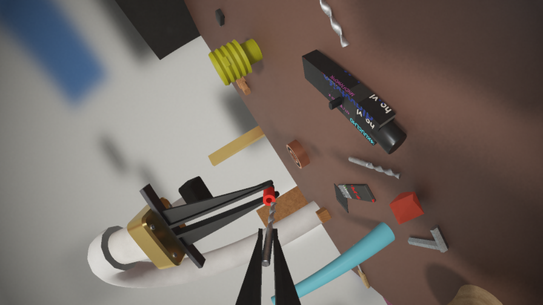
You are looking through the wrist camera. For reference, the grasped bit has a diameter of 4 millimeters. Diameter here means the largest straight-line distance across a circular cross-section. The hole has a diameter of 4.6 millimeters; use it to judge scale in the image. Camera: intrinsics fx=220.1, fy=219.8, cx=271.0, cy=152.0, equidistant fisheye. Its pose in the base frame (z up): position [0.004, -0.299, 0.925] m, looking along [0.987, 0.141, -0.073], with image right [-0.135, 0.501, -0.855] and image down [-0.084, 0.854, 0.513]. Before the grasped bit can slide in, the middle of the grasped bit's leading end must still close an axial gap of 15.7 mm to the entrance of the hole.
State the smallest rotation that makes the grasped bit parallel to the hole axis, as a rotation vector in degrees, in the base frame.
[-1, -4, -3]

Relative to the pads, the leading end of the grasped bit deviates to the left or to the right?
Right

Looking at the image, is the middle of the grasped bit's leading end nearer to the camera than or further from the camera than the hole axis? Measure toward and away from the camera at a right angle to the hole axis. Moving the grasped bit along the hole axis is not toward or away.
Nearer

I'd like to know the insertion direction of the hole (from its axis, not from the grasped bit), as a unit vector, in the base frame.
[0.98, -0.10, -0.19]

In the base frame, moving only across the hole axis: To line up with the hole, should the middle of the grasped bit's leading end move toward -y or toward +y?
+y
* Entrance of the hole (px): [269, 200]
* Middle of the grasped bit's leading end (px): [273, 203]
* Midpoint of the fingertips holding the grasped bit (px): [267, 232]
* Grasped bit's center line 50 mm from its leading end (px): [266, 253]
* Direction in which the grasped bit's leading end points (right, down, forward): [0.07, -0.24, 0.97]
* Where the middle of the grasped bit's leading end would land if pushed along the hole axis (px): [273, 192]
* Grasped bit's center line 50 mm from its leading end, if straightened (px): [276, 255]
